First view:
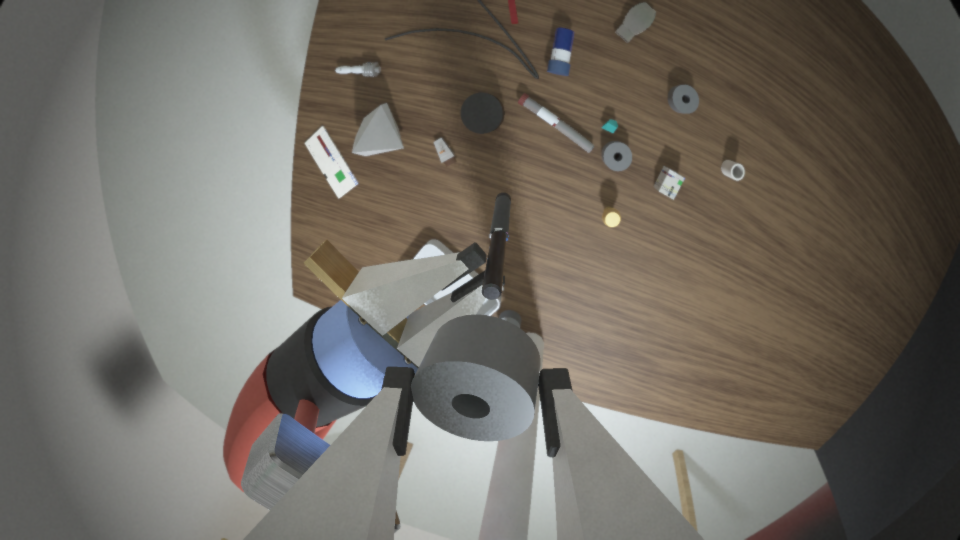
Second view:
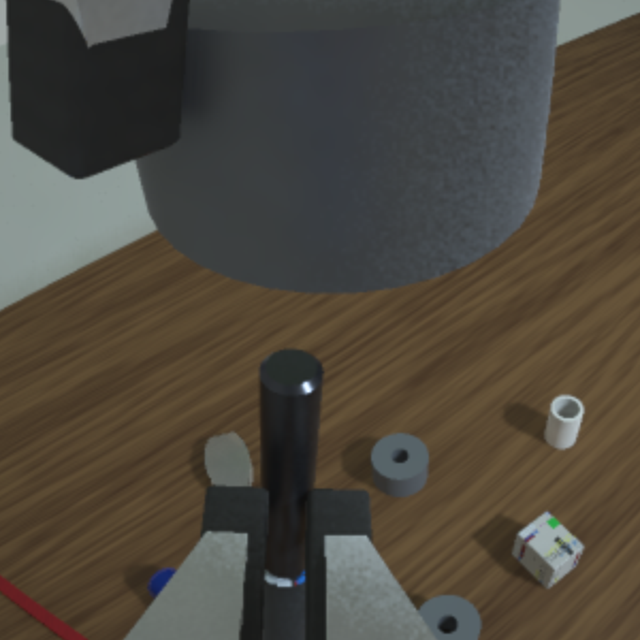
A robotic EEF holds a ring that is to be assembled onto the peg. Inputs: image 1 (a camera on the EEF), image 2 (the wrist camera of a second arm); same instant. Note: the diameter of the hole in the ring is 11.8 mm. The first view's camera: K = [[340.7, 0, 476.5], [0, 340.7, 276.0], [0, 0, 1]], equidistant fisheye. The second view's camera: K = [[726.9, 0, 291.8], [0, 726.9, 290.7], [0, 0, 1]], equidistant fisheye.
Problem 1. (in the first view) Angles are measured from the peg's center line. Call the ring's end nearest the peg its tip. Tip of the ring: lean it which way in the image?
Left
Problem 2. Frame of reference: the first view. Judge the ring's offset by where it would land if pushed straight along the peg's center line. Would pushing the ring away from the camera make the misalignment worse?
Yes
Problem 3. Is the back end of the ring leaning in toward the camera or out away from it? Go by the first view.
toward
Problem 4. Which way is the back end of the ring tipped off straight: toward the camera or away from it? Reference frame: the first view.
The back end is tipped toward the camera.
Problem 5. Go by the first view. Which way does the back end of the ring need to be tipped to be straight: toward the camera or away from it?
The back end needs to be tipped away from the camera.
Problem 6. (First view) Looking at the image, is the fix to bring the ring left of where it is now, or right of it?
The fix is to bring it left.
